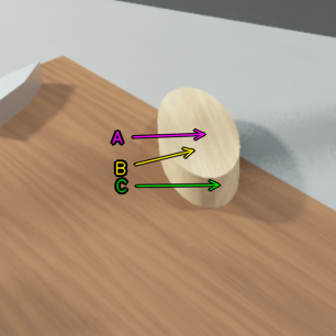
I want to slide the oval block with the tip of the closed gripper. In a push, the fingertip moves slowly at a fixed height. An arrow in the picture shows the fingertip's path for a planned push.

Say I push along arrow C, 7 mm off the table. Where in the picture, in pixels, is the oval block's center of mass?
(197, 141)

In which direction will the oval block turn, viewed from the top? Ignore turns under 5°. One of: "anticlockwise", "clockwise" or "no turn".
anticlockwise
